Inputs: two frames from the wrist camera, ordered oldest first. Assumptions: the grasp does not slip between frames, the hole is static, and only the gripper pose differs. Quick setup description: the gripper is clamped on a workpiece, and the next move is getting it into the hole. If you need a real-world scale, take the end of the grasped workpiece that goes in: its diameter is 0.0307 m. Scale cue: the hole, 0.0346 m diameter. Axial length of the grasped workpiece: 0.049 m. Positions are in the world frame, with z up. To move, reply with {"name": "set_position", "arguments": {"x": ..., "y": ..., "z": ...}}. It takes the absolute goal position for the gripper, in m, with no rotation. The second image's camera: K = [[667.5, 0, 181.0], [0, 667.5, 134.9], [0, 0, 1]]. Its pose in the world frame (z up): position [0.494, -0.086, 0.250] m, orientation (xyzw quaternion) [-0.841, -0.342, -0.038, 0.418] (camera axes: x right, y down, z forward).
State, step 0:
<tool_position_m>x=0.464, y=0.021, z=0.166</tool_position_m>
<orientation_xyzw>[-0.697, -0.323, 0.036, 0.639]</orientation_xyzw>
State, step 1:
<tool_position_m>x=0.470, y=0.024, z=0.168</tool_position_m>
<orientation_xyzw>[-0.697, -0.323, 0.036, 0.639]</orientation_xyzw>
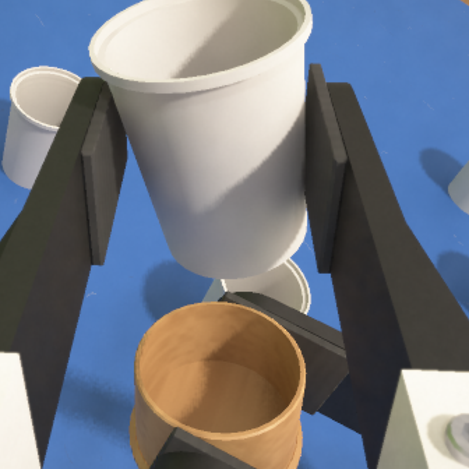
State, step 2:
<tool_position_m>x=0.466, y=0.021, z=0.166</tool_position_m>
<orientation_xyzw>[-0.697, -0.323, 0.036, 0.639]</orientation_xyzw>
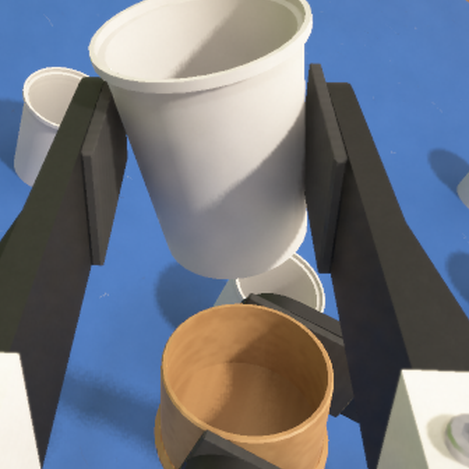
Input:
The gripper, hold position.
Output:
{"name": "set_position", "arguments": {"x": 0.466, "y": 0.021, "z": 0.166}}

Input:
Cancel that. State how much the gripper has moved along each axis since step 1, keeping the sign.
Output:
x=-0.004, y=-0.003, z=-0.002

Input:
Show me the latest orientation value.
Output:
[-0.697, -0.323, 0.036, 0.639]
